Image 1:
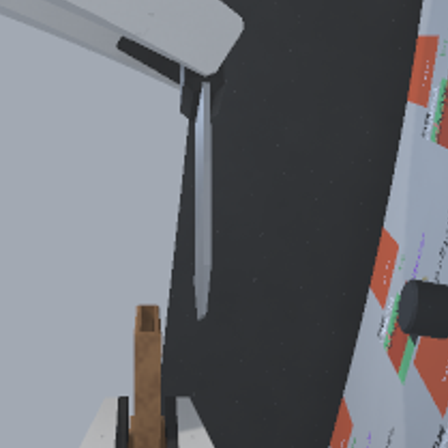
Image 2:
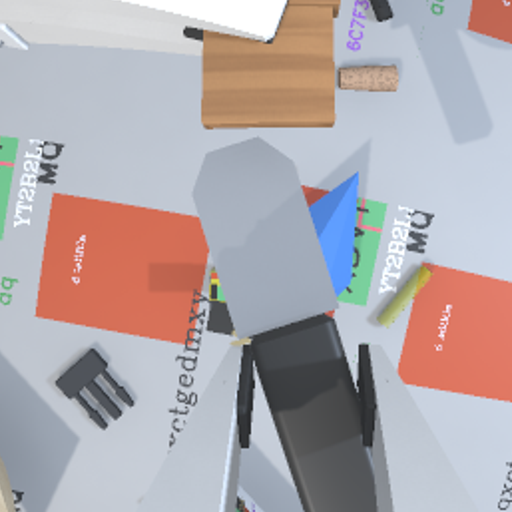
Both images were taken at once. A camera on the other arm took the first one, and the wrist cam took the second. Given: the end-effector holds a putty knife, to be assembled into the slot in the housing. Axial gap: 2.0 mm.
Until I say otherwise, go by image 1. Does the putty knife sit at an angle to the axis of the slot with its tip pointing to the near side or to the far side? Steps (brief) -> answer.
If it were straight, the putty knife would be seen about 78° from end-on
It's seen about 95° from end-on
Its rear end leans 95 - 78 = 17° to the far side, so its tip points to the near side
Answer: near side
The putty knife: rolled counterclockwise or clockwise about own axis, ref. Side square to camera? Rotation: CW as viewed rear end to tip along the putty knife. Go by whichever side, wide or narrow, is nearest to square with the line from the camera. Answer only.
counterclockwise
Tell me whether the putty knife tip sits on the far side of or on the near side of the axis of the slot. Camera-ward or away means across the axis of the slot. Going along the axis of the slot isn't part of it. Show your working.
Image 1: tip at (201, 317), slot at (147, 317)
Image 2: tip at (232, 145), slot at (268, 125)
Let g be the gap along the axis, d the offset away from image 1's camera, and s the offset to the right in image 1
s ≈ 10.7 mm
In image 1 it looks 0.2 mm out along the axis: 0.98 g + 0.2 d - 0.01 s = 0.2
In image 2 it looks -8.3 mm across the axis (right is positive): 1.0 d - 0.01 s = -8.3
Solving: g = 2.0 mm, d = -8.2 mm
Answer: near side
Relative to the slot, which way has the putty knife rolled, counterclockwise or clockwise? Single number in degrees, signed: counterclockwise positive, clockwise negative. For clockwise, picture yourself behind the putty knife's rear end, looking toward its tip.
0
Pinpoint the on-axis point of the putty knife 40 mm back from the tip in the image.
(201, 119)
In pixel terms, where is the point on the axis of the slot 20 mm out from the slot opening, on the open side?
(148, 219)
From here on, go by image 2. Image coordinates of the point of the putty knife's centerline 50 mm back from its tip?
(298, 353)
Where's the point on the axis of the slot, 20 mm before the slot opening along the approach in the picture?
(269, 218)
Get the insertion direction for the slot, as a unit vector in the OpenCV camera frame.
[-0.01, -0.99, -0.10]
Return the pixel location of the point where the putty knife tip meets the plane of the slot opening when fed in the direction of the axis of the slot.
(232, 136)
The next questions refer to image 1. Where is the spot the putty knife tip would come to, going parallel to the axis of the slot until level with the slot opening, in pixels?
(201, 327)
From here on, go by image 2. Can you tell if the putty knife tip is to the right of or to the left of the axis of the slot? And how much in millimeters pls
left, 7.9 mm
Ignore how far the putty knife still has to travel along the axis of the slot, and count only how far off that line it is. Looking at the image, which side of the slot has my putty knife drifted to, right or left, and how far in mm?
Left, 7.9 mm
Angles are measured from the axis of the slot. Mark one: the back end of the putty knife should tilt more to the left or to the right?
left
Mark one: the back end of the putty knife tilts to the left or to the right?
right
